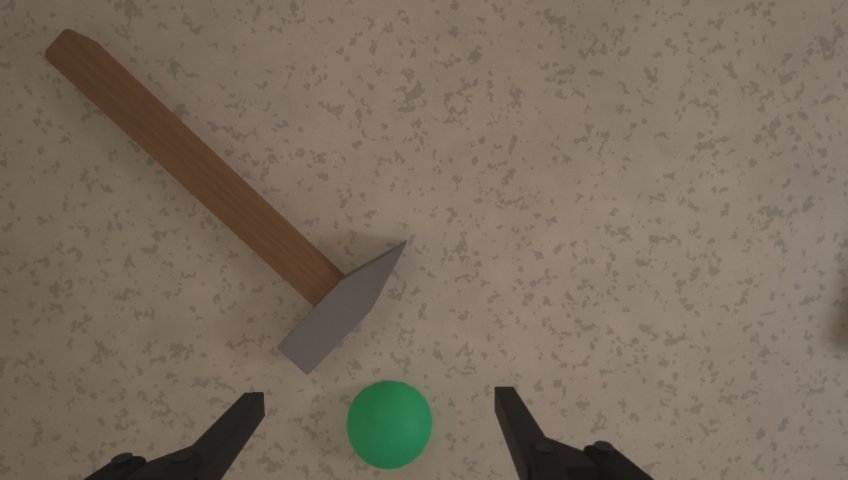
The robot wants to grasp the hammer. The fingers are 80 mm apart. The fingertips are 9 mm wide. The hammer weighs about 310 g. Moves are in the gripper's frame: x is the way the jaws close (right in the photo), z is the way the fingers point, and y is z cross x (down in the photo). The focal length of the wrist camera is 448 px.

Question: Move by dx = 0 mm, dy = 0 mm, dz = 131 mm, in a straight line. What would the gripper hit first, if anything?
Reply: The hammer
